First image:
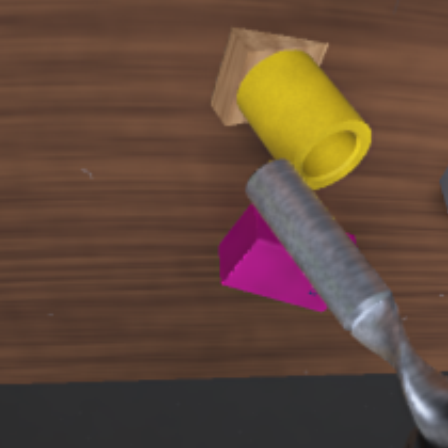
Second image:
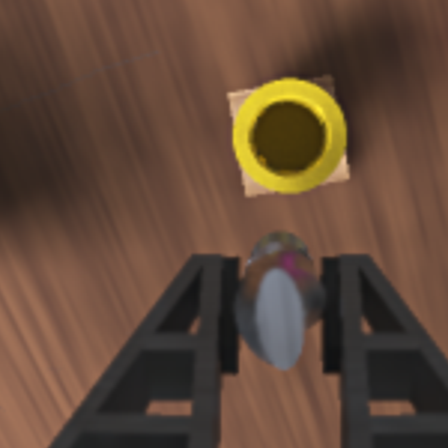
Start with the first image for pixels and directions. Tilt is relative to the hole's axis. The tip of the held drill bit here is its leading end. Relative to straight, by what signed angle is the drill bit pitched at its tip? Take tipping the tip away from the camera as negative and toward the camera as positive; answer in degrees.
+1.9°

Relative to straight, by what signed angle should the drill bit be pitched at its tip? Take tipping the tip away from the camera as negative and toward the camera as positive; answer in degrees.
-1.9°

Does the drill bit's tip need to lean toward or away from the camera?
It needs to lean away from the camera.

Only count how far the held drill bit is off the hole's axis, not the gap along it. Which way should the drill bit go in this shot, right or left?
It should go right.

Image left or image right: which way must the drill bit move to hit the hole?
Image right

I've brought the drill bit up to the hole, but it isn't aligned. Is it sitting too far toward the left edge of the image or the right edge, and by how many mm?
The left edge, 13.9 mm

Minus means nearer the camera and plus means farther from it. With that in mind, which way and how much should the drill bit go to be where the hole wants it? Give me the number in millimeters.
+19.3 mm
